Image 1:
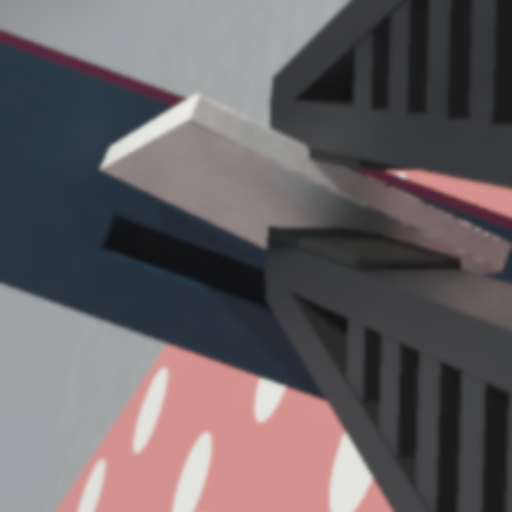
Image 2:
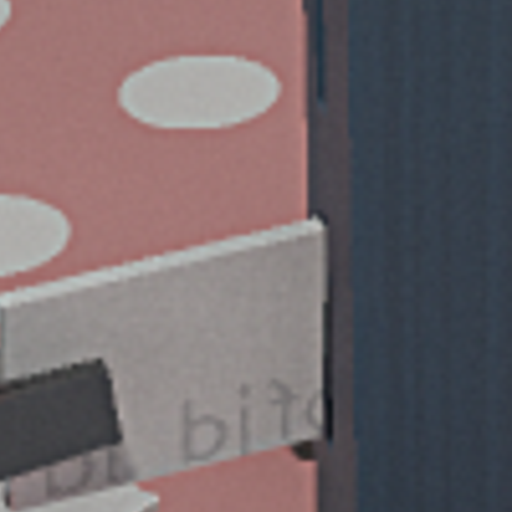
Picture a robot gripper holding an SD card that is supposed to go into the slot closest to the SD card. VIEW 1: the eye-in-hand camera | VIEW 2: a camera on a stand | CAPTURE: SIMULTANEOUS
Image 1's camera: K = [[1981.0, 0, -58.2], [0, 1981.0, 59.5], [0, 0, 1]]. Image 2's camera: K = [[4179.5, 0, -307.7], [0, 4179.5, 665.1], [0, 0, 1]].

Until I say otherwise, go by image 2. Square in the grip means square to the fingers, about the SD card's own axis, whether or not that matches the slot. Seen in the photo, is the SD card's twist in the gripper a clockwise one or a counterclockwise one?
It's a clockwise twist.
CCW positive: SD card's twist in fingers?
-25°
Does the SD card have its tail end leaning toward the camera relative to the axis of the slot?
yes
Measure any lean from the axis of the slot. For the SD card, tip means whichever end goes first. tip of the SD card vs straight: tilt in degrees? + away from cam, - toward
+9°
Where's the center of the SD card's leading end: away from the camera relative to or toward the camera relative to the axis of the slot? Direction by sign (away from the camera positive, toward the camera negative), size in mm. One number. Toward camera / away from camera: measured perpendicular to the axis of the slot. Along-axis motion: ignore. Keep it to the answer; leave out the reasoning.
-5.6
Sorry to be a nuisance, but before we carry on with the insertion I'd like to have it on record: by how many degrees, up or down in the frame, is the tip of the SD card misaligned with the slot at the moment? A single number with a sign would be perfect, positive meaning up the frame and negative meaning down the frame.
+6°
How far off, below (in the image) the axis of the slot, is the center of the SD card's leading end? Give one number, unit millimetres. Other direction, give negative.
-0.4
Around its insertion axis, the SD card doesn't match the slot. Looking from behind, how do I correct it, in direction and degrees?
Counter-clockwise by 5°
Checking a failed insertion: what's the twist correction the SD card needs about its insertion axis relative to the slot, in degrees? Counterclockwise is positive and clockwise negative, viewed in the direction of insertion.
5°
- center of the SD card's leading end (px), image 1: (233, 219)
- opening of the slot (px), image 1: (247, 282)
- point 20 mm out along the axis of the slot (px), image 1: (298, 316)
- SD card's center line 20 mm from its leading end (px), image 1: (300, 198)
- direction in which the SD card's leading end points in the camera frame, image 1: [-0.10, 0.16, 0.98]
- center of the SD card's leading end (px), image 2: (320, 328)
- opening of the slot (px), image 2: (326, 332)
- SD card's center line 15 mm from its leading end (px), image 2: (172, 365)
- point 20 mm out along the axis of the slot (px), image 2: (120, 360)
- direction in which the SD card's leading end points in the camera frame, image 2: [0.96, -0.24, 0.17]
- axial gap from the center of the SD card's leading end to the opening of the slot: 1.5 mm
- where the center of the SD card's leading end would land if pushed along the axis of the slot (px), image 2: (336, 326)
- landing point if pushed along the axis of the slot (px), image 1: (229, 218)
